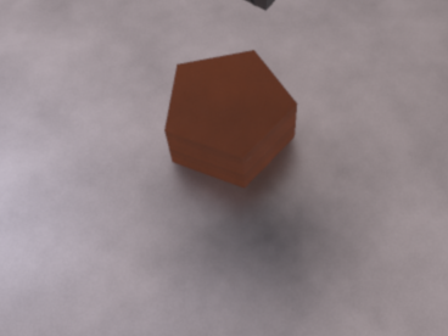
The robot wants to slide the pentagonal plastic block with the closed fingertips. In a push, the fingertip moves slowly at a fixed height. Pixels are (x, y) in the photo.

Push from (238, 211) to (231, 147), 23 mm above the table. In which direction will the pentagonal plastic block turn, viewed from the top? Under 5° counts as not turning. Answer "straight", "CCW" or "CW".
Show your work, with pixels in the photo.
In the photo, it goes mostly up.
The center of mass is at (228, 116). Projected to the push's height, it's at (227, 107).
The push's line passes through the center of mass.
Pushing up, through the center of mass, slides it with almost no turn.
Answer: straight
